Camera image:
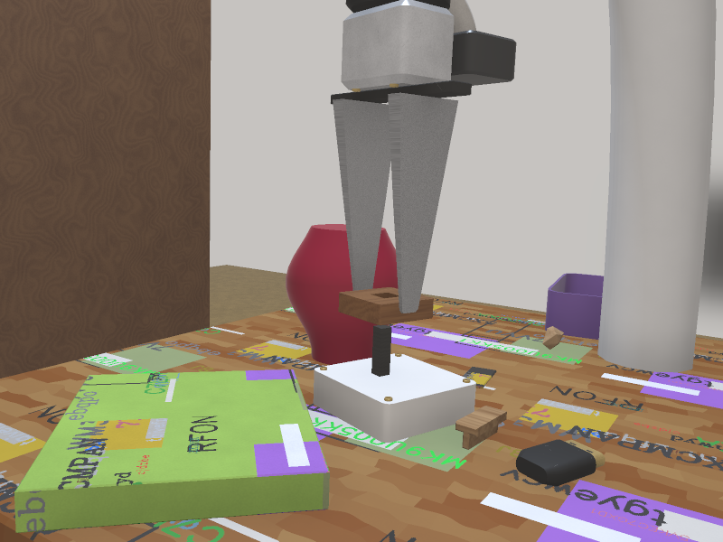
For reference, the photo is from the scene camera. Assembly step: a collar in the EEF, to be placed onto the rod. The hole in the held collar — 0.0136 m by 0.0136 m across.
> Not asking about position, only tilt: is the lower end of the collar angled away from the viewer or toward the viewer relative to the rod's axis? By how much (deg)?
0°

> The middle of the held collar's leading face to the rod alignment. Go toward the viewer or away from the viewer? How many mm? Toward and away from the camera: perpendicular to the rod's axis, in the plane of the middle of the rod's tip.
Unclear from this view: somewhere between 6.0 mm toward and 5.0 mm away. A closer look or another angle would help.
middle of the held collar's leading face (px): (385, 314)
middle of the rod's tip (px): (382, 326)
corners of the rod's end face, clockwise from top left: (373, 325), (383, 324), (391, 327), (381, 328)
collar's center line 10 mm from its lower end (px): (385, 298)
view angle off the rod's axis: 76°
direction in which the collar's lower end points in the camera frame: [-0.04, 0.99, 0.14]
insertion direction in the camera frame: [-0.04, 0.99, 0.14]
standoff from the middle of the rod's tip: 7.5 mm
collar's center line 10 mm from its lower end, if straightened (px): (385, 298)
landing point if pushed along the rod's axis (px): (384, 327)
